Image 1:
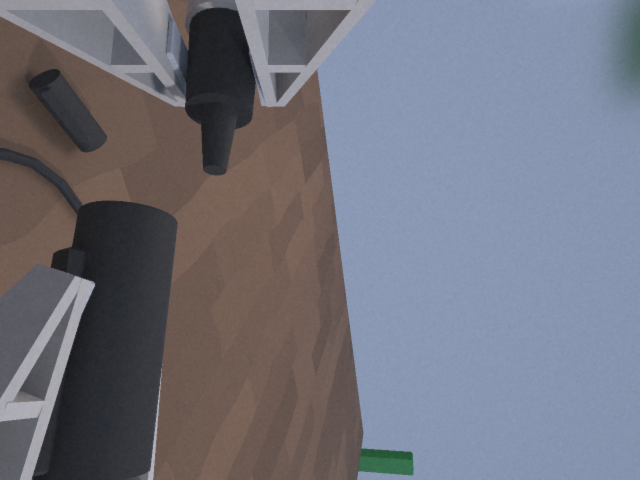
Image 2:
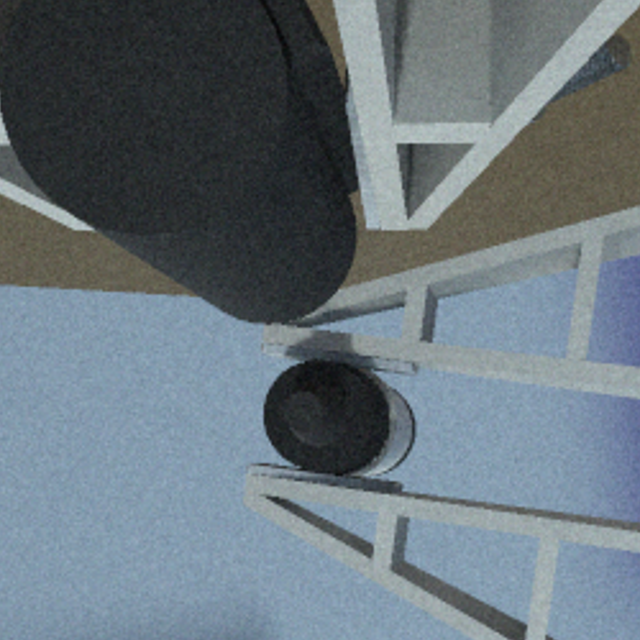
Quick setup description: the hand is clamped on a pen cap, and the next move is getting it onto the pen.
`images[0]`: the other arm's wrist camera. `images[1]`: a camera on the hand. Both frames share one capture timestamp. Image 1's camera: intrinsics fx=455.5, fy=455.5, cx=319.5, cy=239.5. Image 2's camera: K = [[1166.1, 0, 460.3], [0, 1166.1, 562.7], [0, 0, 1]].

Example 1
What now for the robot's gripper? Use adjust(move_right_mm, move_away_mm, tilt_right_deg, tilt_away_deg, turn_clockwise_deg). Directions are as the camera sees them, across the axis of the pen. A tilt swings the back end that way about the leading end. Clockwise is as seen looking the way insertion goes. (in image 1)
adjust(12.8, -8.6, 1, 0, 0)
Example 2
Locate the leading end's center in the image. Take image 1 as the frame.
(130, 216)
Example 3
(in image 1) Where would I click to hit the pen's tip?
(214, 170)
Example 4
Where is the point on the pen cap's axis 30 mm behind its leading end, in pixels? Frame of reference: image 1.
(103, 402)
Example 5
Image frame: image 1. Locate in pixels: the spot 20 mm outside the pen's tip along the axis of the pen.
(205, 287)
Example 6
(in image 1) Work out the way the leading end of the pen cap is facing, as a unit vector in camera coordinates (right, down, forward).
[0.02, -0.96, 0.29]
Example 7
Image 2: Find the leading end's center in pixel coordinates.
(268, 234)
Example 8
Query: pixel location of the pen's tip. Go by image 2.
(303, 411)
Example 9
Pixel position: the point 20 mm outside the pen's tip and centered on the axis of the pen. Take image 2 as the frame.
(267, 402)
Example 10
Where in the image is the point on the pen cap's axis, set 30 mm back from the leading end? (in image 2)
(185, 138)
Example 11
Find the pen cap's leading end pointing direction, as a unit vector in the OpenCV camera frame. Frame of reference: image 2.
[0.01, -0.08, 1.00]
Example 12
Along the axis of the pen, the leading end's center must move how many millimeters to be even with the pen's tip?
7 mm
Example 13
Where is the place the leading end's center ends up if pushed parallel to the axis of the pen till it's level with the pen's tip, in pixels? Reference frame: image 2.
(280, 248)
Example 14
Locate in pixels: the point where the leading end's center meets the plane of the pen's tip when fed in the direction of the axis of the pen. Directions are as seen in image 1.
(135, 179)
